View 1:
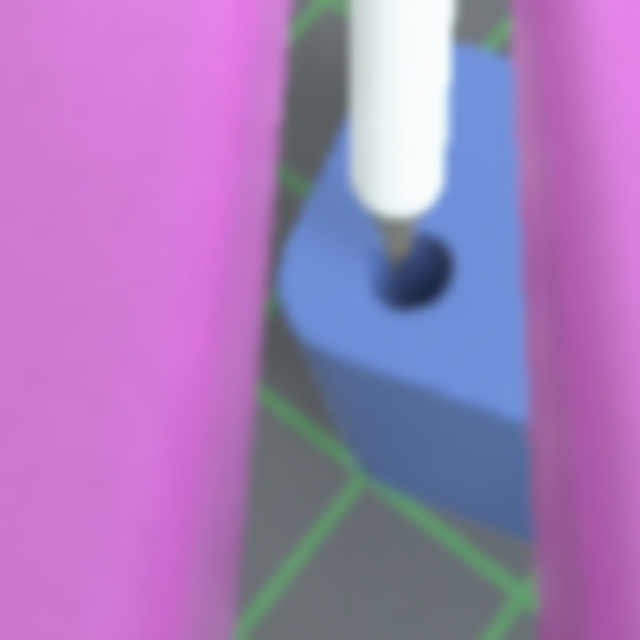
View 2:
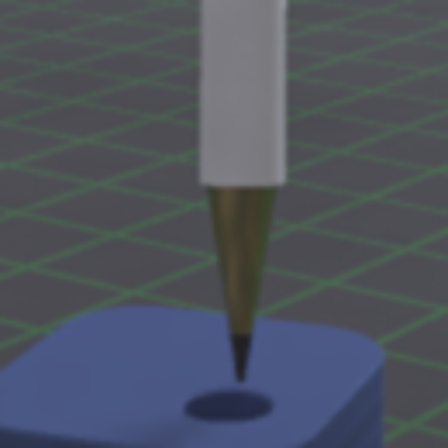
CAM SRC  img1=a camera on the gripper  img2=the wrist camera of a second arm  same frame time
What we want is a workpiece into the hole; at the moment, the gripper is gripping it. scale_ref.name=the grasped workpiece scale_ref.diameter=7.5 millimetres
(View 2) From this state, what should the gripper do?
Tilt the workpiece's back end 10 deg to the near side, pivoting on its bottom. Move the workpiece 1.2 mm left and 0.9 mm to the far side. Then guide it straight in.
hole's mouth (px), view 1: [409, 268]
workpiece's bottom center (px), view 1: [394, 269]
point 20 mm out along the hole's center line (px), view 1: [373, 161]
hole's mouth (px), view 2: [227, 405]
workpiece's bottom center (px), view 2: [240, 381]
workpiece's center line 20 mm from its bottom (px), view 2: [242, 157]
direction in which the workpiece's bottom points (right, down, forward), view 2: [-0.01, 1.00, 0.01]
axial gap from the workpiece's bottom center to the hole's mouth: 2.5 mm
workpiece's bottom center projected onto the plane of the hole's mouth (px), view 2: [240, 408]
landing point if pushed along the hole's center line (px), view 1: [399, 281]
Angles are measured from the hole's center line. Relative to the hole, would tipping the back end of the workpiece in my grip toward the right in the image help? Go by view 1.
No
